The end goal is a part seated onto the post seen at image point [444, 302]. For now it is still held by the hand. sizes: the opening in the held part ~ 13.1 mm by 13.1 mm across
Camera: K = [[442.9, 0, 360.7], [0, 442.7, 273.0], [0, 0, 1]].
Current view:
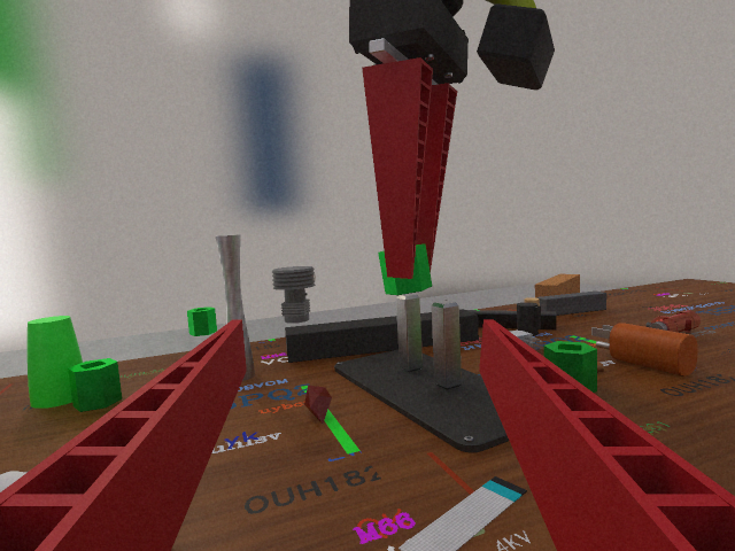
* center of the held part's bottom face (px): x=408, y=290
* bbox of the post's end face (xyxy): [432, 300, 456, 304]
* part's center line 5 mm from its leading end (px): x=407, y=282
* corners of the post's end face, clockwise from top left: x=432, y=302, x=446, y=300, x=456, y=302, x=443, y=304
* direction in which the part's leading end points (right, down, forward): [0.18, 0.98, 0.09]
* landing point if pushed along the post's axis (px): x=409, y=303

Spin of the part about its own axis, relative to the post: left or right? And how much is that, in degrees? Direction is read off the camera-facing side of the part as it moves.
left, 31 degrees

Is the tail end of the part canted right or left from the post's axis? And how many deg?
left, 7 degrees

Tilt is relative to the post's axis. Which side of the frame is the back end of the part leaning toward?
Left

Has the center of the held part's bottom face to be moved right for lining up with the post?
yes

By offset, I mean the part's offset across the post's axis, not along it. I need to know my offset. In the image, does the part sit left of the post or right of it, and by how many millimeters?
Left of it, 22 mm
